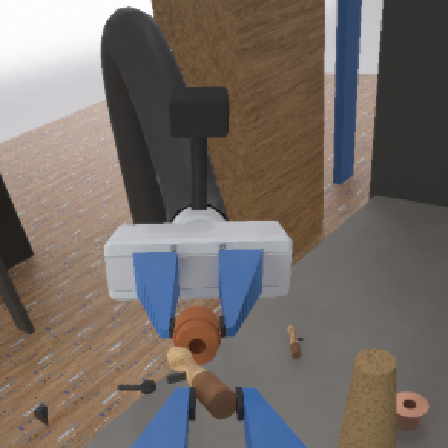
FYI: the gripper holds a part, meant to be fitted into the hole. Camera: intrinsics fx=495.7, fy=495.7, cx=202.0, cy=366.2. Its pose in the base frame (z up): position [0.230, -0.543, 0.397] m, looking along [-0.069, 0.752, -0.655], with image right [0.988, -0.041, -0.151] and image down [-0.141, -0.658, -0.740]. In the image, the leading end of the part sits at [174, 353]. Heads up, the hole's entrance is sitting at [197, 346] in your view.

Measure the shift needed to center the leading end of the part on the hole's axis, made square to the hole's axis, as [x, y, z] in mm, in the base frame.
[9.9, -0.6, -2.2]
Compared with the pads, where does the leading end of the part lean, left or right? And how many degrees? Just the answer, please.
left, 23 deg
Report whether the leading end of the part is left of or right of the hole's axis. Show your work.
Leading end at [174, 353], hole at [197, 346]
Gap along the axis ≈ 9.5 mm
Pushed straight in, it lands at [175, 345]
Its miss has a component of 21.4 px left
Scale that way ≈ 2.11 px/mm
Offset = 21.4 / 2.11 = 10.1 mm
=> left
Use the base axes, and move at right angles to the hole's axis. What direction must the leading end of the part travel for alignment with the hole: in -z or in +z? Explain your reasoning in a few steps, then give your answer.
Move right ≈ 10.2 mm, along [0.97, -0.06, -0.22]
Move away from the camera ≈ -0.1 mm, along [-0.23, -0.25, -0.94]
z: 10.2 × -0.22 + -0.1 × -0.94 = -2.2 mm
=> -z
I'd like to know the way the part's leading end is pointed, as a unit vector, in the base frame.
[-0.38, 0.90, -0.22]
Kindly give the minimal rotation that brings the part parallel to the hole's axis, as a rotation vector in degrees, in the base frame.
[-1, -6, -22]
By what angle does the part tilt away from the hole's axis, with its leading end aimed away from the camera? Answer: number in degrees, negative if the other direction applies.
5
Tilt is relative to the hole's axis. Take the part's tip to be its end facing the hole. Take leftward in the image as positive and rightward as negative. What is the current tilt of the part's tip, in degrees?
22°
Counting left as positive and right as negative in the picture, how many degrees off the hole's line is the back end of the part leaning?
-22°
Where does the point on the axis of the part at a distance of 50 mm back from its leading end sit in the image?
[219, 400]
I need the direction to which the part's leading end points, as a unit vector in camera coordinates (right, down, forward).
[-0.38, -0.37, 0.85]
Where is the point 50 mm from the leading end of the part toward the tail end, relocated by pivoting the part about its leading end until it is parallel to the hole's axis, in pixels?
[167, 411]
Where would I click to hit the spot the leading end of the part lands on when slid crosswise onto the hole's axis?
[196, 354]
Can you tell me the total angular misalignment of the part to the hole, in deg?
23 deg
